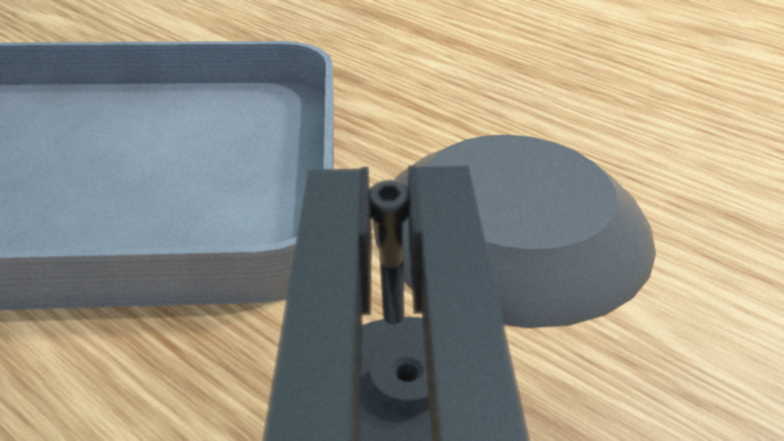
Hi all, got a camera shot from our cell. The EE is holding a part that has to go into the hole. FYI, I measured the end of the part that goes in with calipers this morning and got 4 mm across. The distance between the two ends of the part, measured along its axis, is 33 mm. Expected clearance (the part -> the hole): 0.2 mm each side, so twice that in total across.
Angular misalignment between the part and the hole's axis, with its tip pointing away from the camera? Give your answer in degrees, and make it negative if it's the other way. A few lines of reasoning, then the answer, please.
Tip at [393, 315]
30 mm back along its center line: [389, 205]
If it were straight, that would be at [398, 179]
The difference has a component of 23.5 px toward the camera
At about 3.93 px/mm, that's 23.5 / 3.93 = 6.0 mm
Its top leans asin(6.0 / 30) = 12° that way, so its tip points away from the camera
Answer: 12
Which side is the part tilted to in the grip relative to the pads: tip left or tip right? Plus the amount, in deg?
0°
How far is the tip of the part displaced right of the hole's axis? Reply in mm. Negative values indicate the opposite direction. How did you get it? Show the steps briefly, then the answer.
Tip at [393, 315], hole at [407, 369]
Gap along the axis ≈ 14.4 mm
Pushed straight in, it lands at [392, 367]
Its miss has a component of 15.3 px left
Scale that way ≈ 5.22 px/mm
Offset = 15.3 / 5.22 = 2.9 mm
Answer: -2.9
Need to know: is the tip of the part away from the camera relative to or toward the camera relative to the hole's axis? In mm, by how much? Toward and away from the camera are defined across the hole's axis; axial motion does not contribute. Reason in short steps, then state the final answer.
Tip at [393, 315], hole at [407, 369]
Gap along the axis ≈ 14.4 mm
Pushed straight in, it lands at [392, 367]
Its miss has a component of 1.4 px away from the camera
Scale that way ≈ 4.07 px/mm
Offset = 1.4 / 4.07 = 0.3 mm
Answer: 0.3 mm away
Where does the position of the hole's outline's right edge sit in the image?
[418, 370]
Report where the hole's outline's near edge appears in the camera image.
[406, 379]
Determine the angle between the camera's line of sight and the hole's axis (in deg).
40
